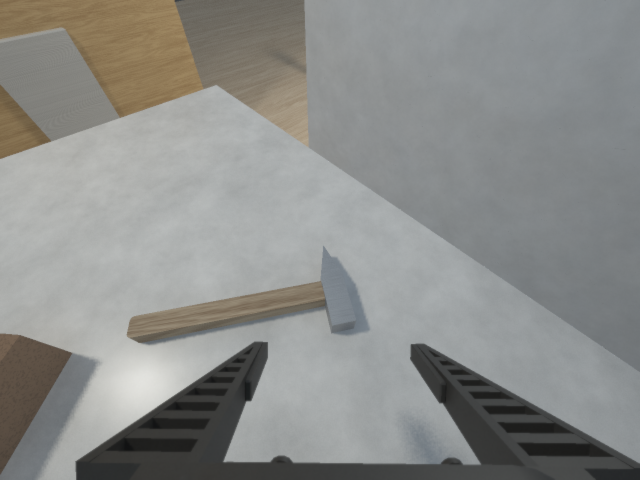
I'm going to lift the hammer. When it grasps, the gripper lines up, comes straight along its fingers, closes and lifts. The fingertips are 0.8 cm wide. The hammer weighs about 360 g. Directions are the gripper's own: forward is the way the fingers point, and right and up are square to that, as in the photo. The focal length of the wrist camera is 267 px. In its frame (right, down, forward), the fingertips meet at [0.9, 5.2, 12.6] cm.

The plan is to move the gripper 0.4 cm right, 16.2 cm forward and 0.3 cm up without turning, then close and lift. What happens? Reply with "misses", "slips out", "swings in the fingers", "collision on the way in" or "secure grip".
secure grip

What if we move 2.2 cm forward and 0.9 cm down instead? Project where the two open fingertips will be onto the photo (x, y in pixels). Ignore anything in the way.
[275, 346] and [396, 348]

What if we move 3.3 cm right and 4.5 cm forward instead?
[332, 316] and [437, 318]
